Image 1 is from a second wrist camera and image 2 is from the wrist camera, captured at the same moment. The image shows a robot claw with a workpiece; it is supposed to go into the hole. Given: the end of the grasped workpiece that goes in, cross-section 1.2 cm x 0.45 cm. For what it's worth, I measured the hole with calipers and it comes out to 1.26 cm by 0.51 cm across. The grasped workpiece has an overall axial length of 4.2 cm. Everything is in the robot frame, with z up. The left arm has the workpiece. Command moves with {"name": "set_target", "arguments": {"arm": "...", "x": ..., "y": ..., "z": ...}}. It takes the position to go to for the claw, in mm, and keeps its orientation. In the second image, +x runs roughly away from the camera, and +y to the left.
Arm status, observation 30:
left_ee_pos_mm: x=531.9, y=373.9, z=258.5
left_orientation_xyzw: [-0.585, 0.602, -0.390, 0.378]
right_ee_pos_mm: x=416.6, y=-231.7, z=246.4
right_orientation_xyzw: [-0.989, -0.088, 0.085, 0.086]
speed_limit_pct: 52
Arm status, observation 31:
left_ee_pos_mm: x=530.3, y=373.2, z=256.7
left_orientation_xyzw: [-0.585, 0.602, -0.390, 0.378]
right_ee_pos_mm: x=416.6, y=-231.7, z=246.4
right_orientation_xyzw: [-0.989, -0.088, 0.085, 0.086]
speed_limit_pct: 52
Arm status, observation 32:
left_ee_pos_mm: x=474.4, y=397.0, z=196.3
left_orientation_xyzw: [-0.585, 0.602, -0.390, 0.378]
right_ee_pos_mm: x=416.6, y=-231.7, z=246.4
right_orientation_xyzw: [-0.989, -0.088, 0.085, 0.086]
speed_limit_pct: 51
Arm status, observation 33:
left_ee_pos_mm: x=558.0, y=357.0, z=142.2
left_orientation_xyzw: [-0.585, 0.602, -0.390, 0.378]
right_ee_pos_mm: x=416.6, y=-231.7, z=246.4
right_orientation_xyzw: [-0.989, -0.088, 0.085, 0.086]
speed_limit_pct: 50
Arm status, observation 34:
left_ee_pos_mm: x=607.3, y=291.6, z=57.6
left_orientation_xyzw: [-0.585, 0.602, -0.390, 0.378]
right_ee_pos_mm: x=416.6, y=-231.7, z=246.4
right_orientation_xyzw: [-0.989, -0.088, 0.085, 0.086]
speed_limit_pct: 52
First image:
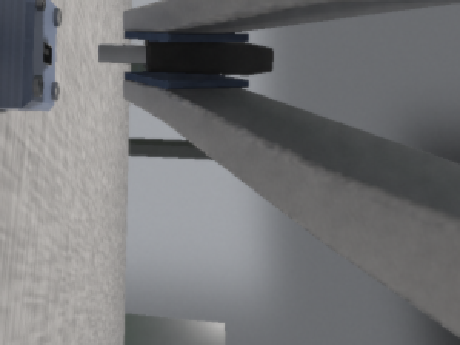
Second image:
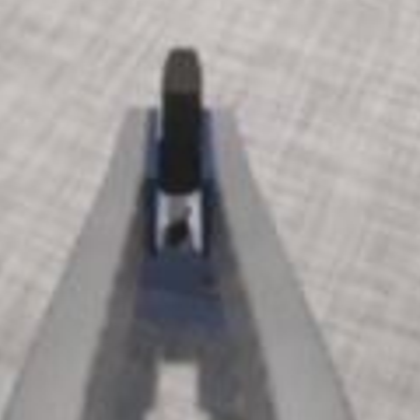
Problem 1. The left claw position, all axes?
x=607.3, y=291.6, z=57.6
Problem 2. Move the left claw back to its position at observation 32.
{"name": "set_target", "arguments": {"arm": "left", "x": 474.4, "y": 397.0, "z": 196.3}}
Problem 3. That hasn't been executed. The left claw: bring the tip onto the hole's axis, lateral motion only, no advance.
{"name": "set_target", "arguments": {"arm": "left", "x": 607.4, "y": 290.9, "z": 57.6}}
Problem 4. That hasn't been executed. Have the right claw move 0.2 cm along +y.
{"name": "set_target", "arguments": {"arm": "right", "x": 416.6, "y": -229.7, "z": 246.4}}
